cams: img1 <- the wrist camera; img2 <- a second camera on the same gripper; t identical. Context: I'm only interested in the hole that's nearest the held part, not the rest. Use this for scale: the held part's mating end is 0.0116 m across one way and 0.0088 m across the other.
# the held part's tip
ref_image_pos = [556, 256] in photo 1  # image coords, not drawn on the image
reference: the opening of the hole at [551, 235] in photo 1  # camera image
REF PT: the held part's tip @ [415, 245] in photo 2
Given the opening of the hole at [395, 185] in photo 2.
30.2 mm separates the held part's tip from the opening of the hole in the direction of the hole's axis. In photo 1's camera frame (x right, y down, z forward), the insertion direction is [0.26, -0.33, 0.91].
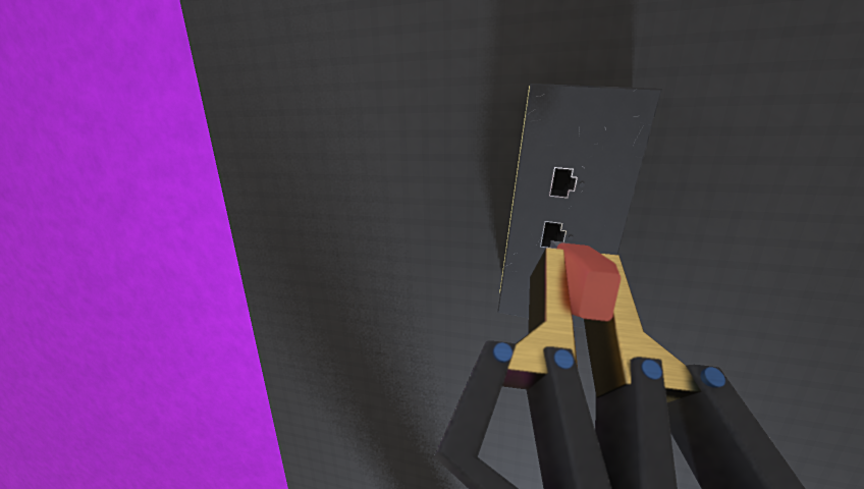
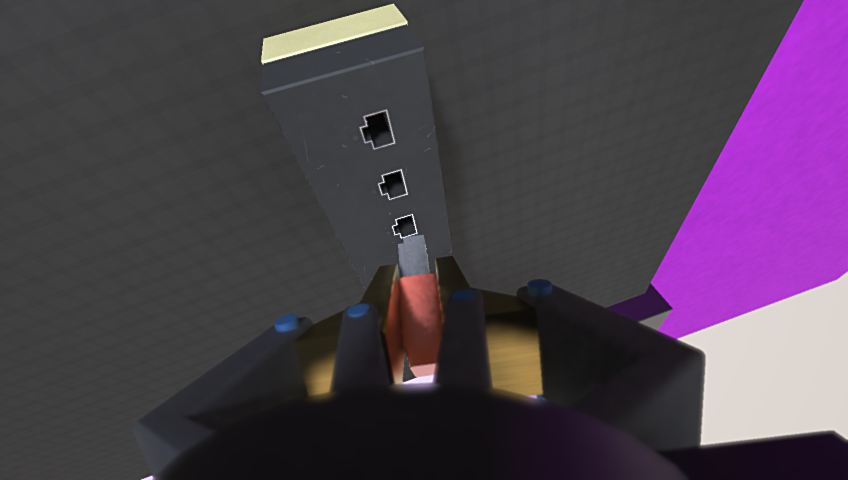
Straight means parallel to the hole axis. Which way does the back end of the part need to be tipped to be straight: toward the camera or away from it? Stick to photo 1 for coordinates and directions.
The back end needs to be tipped away from the camera.

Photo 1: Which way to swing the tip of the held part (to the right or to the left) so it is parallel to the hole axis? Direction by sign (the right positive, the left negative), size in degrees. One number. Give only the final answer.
12.7

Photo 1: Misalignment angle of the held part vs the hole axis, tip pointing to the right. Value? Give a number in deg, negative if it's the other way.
-12.7

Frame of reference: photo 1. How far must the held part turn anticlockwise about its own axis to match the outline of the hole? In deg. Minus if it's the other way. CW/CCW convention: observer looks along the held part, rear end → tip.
0.9

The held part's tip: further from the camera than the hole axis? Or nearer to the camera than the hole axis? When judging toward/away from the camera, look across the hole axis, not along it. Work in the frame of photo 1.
nearer
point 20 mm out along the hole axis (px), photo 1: [554, 251]
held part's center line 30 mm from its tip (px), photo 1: [586, 283]
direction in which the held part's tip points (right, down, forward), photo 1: [0.07, -0.22, 0.97]
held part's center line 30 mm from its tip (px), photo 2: [425, 334]
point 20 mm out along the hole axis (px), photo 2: [407, 220]
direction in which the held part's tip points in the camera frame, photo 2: [-0.10, -0.83, 0.55]
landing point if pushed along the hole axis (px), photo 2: [395, 188]
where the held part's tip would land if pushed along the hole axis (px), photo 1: [552, 231]
